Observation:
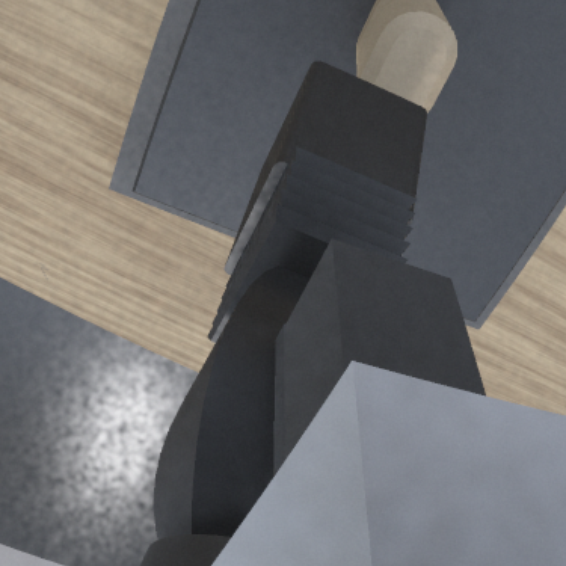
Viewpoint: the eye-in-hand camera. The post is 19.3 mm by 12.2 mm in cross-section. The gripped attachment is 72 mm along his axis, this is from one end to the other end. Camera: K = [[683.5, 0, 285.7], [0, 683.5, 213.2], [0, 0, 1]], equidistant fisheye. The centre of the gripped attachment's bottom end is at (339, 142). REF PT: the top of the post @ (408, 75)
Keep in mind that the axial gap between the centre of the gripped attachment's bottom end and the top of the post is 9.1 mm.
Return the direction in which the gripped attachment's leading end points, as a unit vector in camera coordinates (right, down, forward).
[0.23, -0.72, 0.65]
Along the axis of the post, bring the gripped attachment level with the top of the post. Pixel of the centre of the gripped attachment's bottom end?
(340, 117)
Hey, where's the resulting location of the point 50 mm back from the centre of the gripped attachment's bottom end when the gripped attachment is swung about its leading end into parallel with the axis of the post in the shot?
(329, 405)
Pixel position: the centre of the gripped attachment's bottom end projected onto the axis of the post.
(413, 96)
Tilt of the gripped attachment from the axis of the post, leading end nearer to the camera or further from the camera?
Nearer
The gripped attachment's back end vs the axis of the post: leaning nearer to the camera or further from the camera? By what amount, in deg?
Further, 15.6°
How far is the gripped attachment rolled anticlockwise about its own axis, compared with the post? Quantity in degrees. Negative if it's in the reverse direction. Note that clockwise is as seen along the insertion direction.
0.0
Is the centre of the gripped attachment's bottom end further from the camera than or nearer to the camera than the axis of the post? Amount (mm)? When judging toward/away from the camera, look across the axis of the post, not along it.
Further, 6 mm
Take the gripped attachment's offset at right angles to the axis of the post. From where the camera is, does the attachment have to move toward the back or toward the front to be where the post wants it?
front
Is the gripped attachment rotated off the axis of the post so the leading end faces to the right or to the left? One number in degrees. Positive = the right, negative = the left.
11.4
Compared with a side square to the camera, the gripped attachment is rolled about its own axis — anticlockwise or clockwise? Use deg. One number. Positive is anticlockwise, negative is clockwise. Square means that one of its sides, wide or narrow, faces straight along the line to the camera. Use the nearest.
-10.9
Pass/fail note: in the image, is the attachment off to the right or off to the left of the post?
Off to the left
